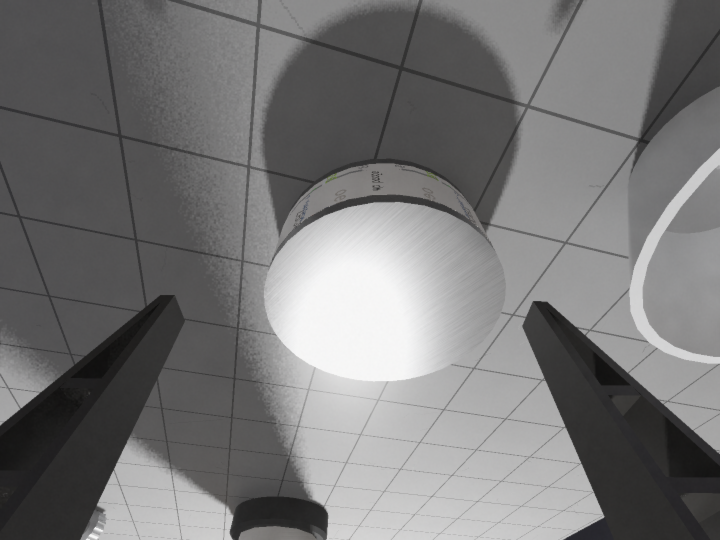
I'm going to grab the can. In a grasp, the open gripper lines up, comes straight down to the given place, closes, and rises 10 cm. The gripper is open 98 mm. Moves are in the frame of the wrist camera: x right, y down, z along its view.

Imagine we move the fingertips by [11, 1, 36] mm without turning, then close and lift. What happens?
It's held firmly, and lifts cleanly.

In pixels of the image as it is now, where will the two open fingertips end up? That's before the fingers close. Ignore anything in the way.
[257, 301] and [510, 305]

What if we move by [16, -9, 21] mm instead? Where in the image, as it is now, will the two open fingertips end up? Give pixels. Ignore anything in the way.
[257, 274] and [544, 279]
